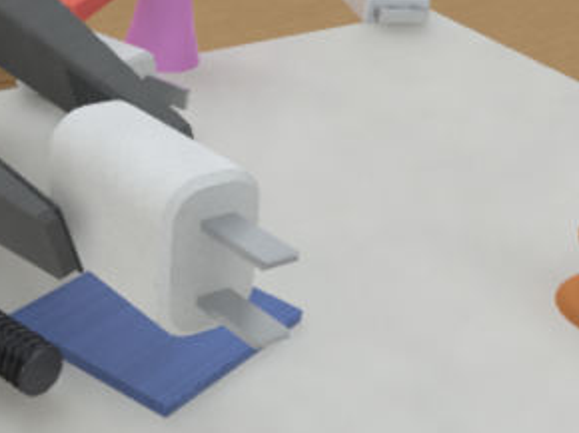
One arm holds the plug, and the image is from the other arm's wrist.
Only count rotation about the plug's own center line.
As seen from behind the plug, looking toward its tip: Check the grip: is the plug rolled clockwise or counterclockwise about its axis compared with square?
counterclockwise
